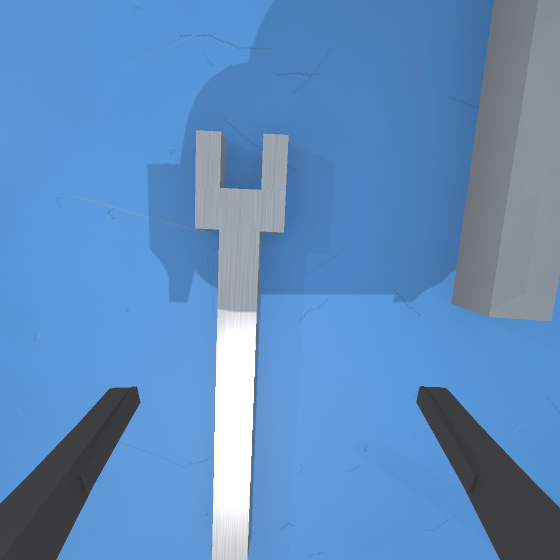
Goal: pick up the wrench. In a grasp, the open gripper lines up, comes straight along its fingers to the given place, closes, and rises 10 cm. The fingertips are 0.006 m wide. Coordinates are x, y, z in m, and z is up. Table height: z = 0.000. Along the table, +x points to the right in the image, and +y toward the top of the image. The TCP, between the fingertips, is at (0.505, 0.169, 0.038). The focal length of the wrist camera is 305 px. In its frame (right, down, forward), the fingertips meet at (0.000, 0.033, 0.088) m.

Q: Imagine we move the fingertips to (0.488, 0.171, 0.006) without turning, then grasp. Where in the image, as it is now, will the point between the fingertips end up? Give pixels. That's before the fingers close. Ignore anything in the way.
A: (234, 349)

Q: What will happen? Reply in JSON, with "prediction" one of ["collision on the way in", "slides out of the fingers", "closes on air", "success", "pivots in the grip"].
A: {"prediction": "success"}
